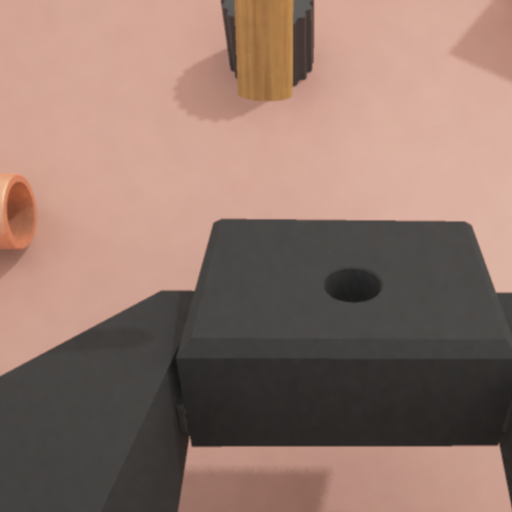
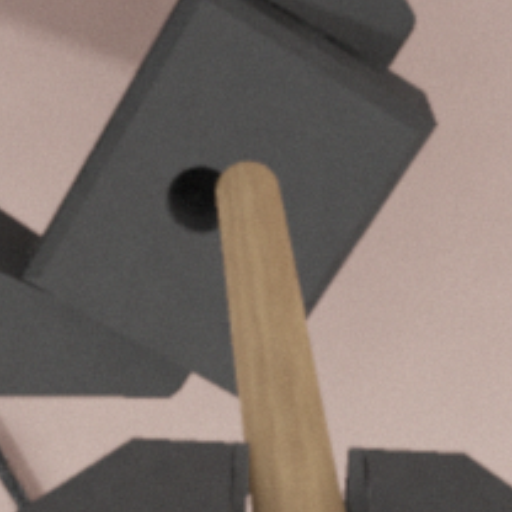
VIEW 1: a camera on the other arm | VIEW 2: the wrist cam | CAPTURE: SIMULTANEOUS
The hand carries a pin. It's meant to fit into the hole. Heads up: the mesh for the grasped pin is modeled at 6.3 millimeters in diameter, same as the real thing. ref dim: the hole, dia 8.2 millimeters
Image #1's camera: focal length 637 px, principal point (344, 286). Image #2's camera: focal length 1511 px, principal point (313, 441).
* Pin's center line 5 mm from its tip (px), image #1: (264, 48)
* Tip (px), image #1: (265, 94)
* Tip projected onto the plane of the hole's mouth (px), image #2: (252, 125)
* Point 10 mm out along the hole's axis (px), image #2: (197, 226)
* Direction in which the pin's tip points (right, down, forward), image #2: [-0.09, -0.51, 0.86]

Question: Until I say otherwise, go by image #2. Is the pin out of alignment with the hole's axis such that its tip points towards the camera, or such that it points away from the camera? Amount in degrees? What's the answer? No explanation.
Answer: Towards, 3.7°

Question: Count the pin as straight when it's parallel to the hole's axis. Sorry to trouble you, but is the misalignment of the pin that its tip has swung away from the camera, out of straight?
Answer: No
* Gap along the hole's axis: 26.6 mm
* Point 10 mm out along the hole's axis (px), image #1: (355, 221)
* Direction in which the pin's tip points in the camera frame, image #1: [-0.05, 0.86, 0.50]

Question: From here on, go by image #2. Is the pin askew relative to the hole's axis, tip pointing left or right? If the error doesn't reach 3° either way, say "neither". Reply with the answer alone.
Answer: Left

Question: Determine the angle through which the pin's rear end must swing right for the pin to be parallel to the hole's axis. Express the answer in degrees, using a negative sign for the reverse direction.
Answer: -4.9
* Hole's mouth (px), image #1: (352, 283)
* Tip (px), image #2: (247, 191)

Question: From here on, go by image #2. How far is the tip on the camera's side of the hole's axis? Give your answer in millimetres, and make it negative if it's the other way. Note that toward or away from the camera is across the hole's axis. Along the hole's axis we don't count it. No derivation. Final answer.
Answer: 9.8

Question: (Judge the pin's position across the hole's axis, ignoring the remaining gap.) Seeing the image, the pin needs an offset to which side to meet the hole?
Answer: The left
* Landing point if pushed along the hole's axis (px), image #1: (274, 281)
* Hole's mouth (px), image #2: (201, 200)
